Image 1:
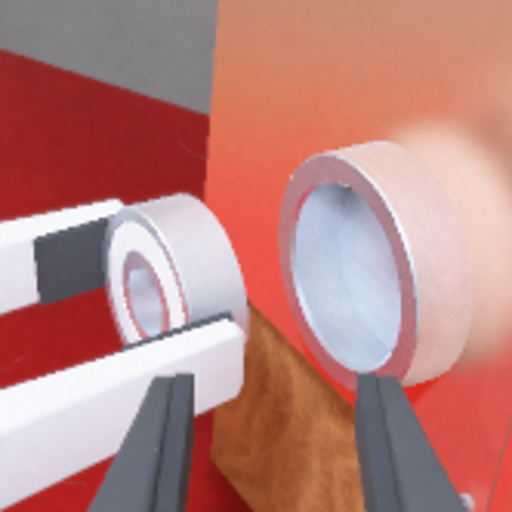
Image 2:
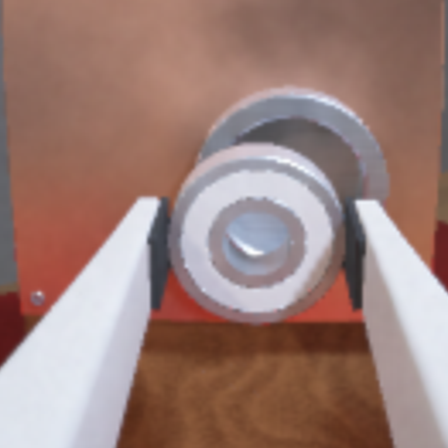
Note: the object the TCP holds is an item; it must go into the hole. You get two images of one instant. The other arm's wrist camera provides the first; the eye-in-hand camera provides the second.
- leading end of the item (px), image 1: (199, 286)
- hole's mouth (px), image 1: (342, 277)
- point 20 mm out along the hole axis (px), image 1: (250, 302)
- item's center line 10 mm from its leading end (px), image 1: (151, 299)
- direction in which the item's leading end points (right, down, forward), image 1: [0.86, -0.28, 0.42]
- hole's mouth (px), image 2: (290, 191)
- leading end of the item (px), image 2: (256, 225)
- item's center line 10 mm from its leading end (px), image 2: (256, 241)
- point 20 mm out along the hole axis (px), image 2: (294, 216)
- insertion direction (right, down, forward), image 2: [0.02, -0.16, 0.99]
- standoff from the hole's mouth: 26.1 mm
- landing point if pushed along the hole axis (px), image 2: (256, 190)
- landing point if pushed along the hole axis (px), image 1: (319, 255)
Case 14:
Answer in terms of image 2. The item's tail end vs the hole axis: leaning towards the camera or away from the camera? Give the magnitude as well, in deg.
0°
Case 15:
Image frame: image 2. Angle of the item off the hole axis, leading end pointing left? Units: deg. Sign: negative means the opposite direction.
+1
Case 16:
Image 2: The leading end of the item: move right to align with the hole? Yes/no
yes
